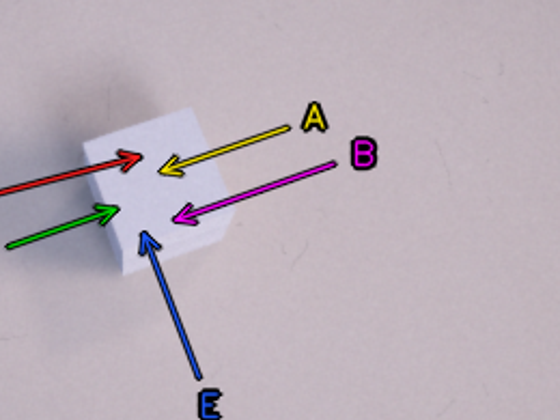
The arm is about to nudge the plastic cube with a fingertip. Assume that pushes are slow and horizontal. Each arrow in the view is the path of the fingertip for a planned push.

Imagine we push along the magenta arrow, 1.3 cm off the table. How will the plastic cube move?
It slides, and turns clockwise by about 50° (seen from above).

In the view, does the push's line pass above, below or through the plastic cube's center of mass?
Below it

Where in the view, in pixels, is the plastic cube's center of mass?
(155, 194)

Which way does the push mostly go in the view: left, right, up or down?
left

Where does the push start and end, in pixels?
From (333, 164) to (176, 219)
